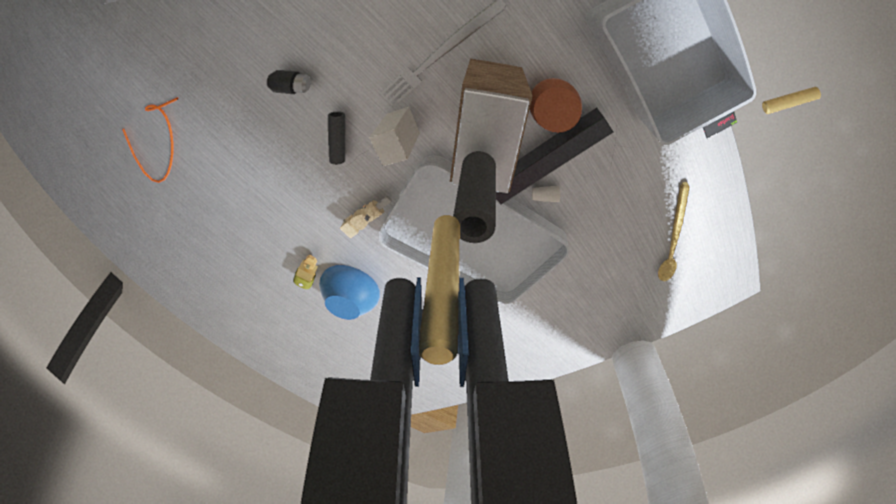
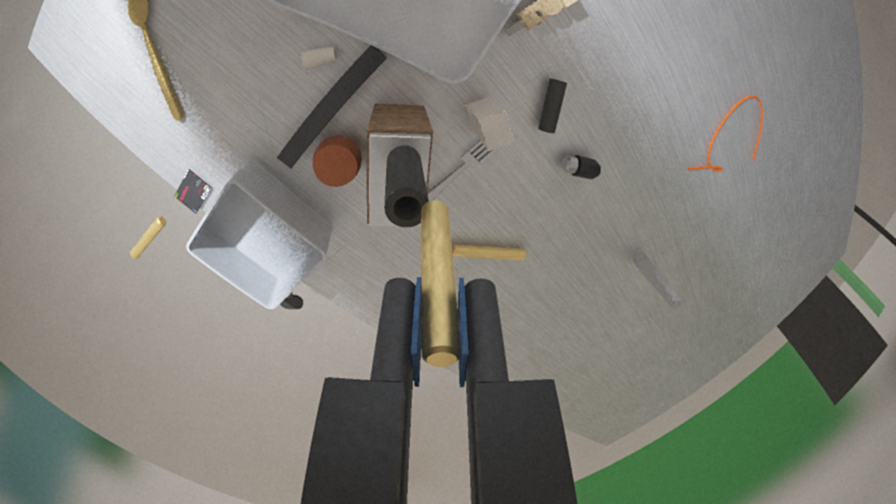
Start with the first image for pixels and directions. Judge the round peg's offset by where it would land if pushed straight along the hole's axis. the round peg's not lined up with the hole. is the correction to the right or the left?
to the right

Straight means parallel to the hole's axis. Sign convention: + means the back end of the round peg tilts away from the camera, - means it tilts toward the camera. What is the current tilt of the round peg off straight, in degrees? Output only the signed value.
-8

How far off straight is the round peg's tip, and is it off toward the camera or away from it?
8°, away from the camera

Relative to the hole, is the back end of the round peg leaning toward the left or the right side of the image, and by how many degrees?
Toward the right side, 4 degrees

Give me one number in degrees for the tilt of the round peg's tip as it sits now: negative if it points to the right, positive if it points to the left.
+4°

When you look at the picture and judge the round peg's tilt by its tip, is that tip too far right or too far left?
The tip is too far left.
